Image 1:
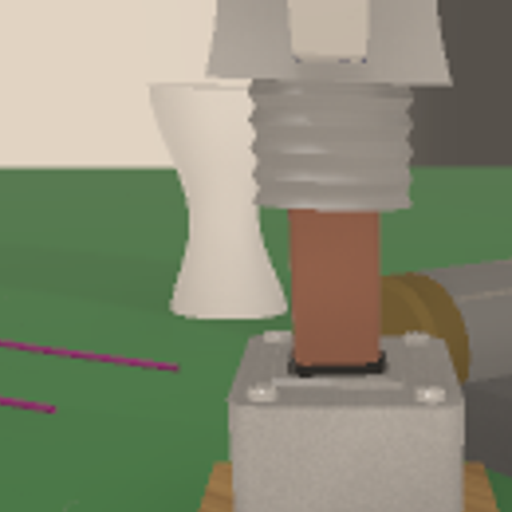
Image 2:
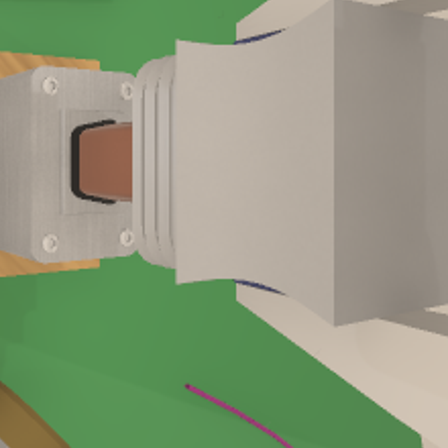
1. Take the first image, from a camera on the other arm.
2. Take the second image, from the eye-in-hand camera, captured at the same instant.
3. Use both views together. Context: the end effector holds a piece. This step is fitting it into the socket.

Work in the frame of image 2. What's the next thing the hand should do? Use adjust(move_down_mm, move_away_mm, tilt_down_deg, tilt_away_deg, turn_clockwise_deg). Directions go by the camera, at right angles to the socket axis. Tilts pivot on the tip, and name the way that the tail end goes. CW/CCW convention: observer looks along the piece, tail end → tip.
adjust(0.0, 0.0, 0, 0, 0)
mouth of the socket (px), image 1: (338, 360)
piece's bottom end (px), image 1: (337, 351)
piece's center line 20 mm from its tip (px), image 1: (335, 229)
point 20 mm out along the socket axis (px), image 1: (335, 238)
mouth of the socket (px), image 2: (95, 161)
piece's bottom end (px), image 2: (99, 161)
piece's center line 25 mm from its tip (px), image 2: (171, 161)
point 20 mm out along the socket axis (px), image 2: (149, 161)
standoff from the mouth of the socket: 1.5 mm
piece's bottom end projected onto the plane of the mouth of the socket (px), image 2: (95, 161)
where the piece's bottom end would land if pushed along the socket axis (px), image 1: (338, 360)
